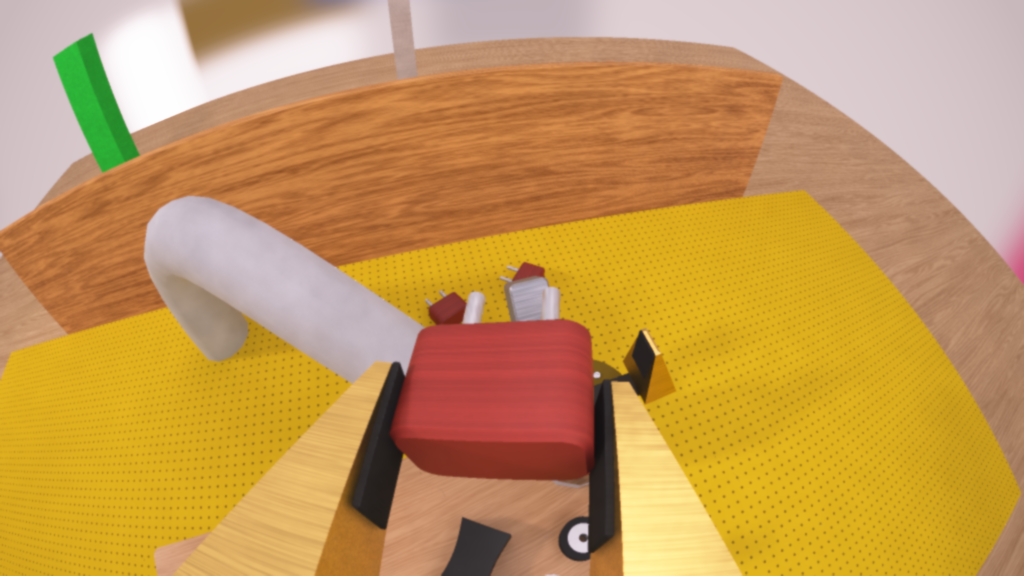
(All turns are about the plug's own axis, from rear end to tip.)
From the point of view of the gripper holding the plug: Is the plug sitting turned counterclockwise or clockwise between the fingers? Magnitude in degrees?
Counterclockwise, 11 deg
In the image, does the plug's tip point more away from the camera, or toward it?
Away
